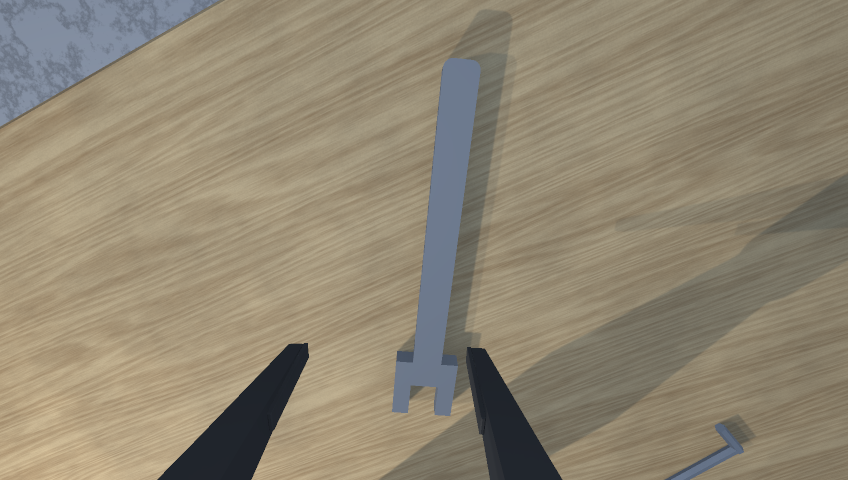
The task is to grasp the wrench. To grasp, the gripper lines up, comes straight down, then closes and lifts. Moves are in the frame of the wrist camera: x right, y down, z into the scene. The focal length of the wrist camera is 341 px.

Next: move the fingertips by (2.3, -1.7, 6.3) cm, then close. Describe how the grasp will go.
The fingers miss it, and close on air.

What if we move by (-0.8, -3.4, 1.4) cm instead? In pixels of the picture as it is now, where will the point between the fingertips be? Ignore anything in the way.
(373, 257)

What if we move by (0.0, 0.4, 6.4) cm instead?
(400, 321)

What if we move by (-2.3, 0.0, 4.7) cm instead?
(352, 321)

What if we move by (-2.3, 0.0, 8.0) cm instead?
(363, 308)

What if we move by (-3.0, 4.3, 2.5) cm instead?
(325, 430)

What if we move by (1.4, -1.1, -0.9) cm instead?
(424, 328)

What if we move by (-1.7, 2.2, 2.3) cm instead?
(355, 385)
